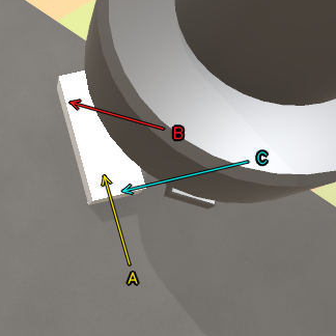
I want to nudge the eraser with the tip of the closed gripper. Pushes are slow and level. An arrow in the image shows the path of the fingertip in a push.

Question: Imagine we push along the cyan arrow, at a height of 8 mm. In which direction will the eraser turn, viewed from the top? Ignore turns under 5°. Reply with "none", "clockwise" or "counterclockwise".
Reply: clockwise
